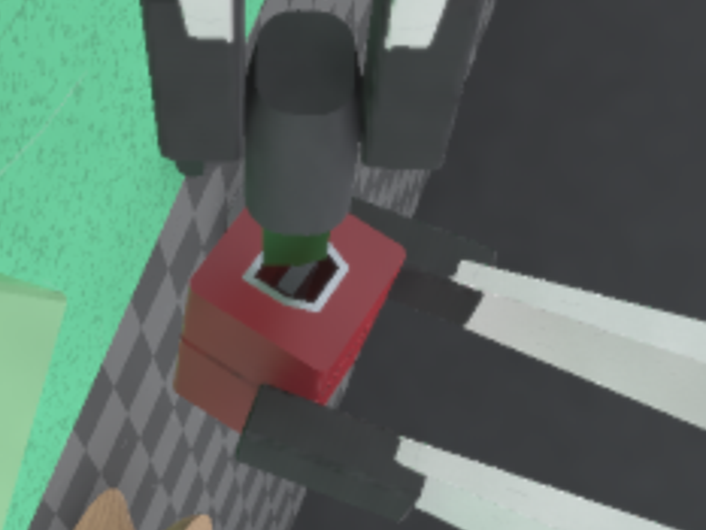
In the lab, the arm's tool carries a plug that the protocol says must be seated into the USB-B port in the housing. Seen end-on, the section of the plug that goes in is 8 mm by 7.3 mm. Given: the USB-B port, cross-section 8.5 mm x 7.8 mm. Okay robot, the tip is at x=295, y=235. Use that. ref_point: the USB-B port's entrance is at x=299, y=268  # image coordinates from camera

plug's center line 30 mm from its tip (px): x=305, y=71
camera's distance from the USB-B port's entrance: 14.9 cm
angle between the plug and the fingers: 0°
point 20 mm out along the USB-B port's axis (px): x=329, y=178
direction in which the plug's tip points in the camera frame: [-0.03, 0.35, 0.94]
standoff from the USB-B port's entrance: 9 mm
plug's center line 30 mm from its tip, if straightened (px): x=345, y=70
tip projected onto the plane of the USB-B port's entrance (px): x=283, y=271
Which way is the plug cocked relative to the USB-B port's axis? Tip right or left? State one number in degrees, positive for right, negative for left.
7
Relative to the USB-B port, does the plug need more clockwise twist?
Yes.
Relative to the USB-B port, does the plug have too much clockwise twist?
No.
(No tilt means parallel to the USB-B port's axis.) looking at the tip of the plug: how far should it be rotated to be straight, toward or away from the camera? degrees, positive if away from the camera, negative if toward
-2°
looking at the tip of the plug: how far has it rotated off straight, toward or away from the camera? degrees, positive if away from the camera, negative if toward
+2°
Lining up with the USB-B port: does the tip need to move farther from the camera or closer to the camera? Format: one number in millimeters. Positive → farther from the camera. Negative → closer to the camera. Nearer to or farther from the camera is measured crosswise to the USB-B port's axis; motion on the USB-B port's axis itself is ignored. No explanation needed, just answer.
1
